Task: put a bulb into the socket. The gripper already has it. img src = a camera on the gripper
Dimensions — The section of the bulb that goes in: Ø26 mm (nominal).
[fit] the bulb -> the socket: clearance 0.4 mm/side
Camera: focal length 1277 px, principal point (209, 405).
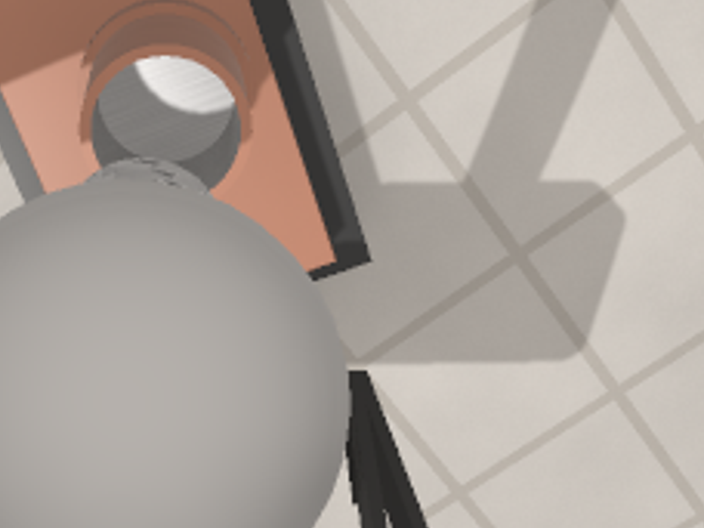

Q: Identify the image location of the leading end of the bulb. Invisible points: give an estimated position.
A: (143, 234)
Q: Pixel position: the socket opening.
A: (165, 132)
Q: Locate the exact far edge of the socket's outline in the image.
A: (163, 204)
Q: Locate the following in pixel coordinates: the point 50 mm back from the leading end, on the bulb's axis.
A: (130, 378)
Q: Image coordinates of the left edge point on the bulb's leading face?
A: (67, 231)
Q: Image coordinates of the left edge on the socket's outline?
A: (90, 129)
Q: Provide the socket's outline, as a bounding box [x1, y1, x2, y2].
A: [90, 56, 240, 204]
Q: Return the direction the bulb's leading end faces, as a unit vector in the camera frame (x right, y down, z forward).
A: [-0.01, -0.46, 0.89]
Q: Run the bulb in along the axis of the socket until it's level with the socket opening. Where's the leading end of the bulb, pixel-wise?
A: (147, 164)
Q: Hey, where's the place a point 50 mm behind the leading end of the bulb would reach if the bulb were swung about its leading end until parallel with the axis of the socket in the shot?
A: (136, 379)
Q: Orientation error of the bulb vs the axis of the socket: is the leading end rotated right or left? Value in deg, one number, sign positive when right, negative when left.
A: 1
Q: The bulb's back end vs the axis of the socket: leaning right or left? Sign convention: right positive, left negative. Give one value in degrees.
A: -1
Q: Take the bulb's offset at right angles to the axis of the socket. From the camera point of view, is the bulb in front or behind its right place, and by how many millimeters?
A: Behind, 6.1 mm
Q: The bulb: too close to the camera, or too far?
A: Too far
